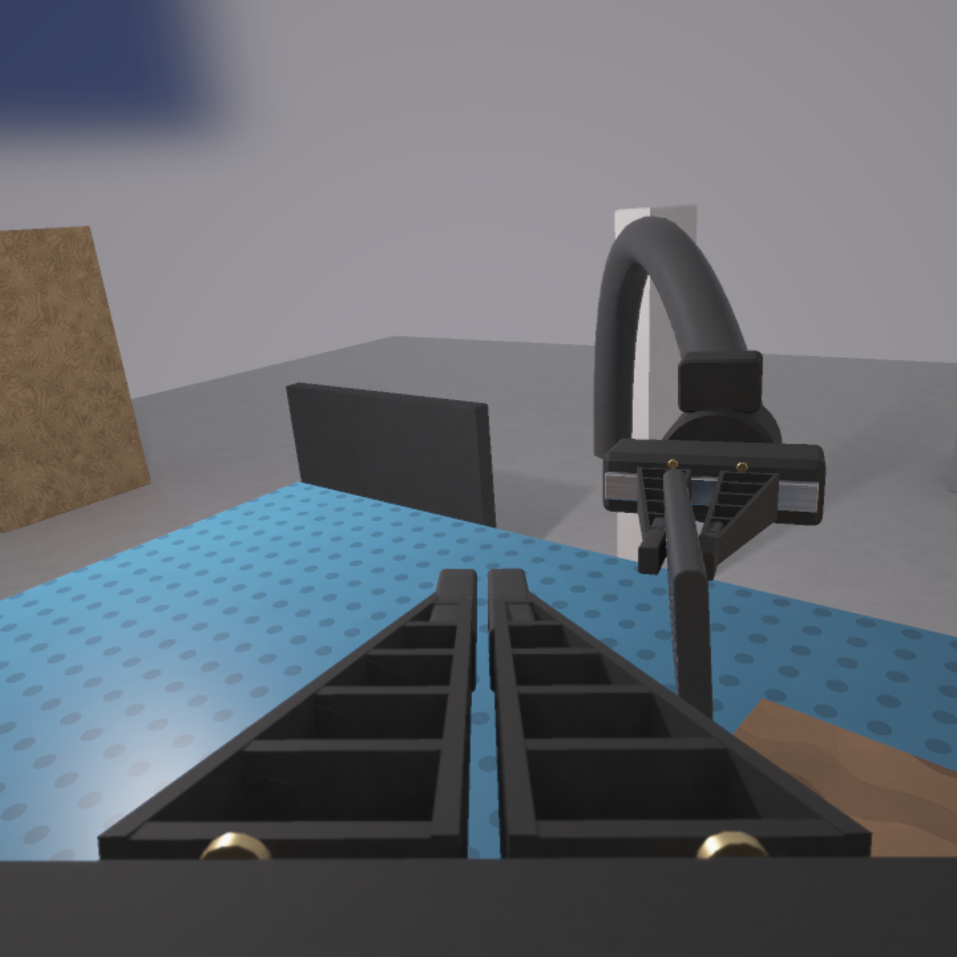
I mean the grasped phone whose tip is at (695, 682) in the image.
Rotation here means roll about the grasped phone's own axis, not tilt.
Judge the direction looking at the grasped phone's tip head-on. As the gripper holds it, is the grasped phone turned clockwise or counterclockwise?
counterclockwise

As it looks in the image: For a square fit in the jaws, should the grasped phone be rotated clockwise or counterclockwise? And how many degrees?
3° clockwise

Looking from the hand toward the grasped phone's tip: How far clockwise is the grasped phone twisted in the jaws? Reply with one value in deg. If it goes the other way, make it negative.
3
